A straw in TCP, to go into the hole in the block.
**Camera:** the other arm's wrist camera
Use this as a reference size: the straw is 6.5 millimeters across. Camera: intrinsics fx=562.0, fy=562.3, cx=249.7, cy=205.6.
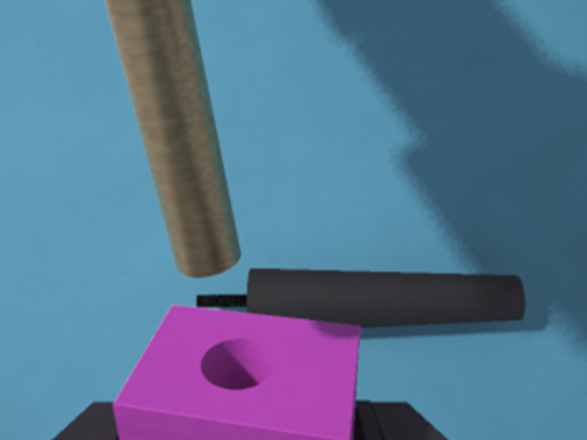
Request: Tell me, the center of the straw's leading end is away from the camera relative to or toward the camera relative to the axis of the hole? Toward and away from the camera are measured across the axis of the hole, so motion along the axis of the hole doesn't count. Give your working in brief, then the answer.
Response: Tip at (208, 258), hole at (237, 362)
Gap along the axis ≈ 14.5 mm
Pushed straight in, it lands at (217, 373)
Its miss has a component of 8.8 px toward the camera
Scale that way ≈ 6.3 px/mm
Offset = 8.8 / 6.3 = 1.4 mm
Answer: toward
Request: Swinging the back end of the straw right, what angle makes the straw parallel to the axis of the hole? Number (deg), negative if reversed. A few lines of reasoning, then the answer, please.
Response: Tip at (208, 258)
20 mm back along its center line: (160, 52)
If it were straight, that would be at (192, 47)
The difference has a component of 31.8 px left
At about 12.35 px/mm, that's 31.8 / 12.35 = 2.6 mm
Its back end leans asin(2.6 / 20) = 7° that way, so its tip points right
Answer: 7
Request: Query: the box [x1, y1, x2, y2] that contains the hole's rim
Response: [200, 338, 274, 389]
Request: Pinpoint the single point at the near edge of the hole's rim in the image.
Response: (240, 389)
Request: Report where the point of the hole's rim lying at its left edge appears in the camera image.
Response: (200, 365)
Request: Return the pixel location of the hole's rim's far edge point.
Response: (235, 339)
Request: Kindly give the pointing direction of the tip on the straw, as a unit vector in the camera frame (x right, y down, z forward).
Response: [0.16, 0.88, 0.45]
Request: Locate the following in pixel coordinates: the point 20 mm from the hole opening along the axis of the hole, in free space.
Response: (228, 199)
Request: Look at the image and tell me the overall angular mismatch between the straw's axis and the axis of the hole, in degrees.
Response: 7
